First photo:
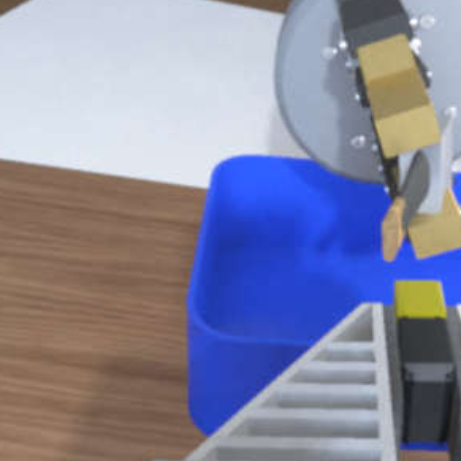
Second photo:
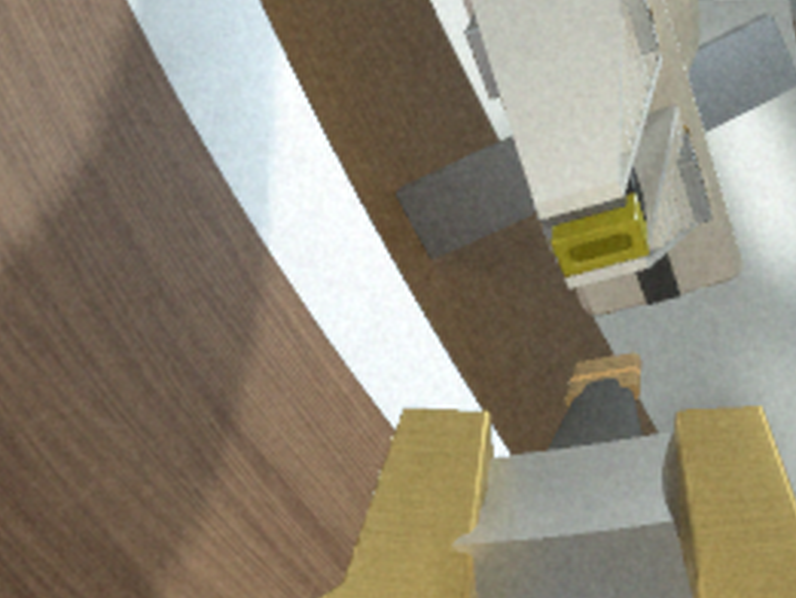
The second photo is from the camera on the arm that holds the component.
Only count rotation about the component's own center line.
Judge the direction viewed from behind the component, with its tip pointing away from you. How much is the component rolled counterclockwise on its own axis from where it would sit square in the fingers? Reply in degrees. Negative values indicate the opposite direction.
13
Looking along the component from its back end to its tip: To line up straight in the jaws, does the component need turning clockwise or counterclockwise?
Clockwise
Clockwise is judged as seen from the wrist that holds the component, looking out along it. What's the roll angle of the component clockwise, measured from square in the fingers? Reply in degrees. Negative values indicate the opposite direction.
-13
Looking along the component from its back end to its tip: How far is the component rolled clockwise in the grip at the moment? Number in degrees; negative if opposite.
-13
